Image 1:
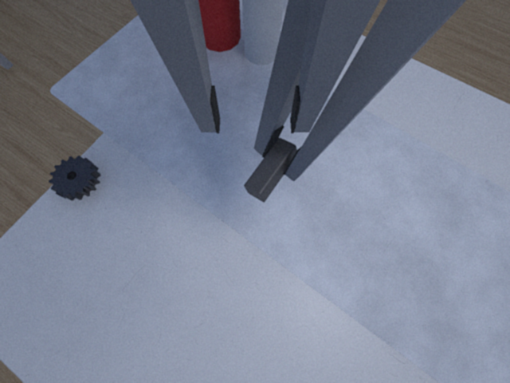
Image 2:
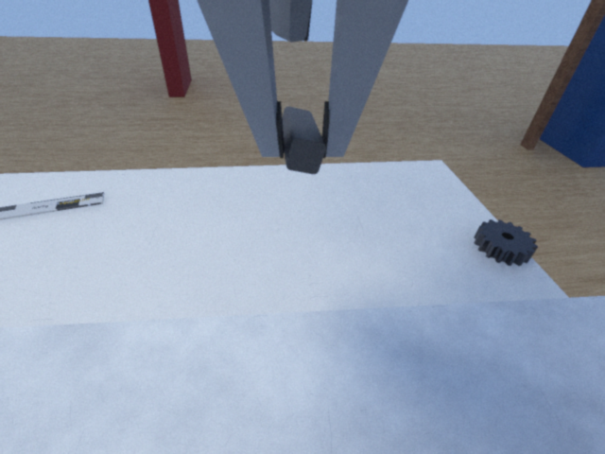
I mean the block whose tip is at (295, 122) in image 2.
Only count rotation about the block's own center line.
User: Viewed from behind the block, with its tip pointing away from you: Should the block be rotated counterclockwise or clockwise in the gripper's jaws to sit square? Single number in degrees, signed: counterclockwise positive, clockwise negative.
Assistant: 14.9
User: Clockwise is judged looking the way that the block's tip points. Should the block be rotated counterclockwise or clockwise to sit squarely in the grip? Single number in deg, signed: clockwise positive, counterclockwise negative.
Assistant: -14.9
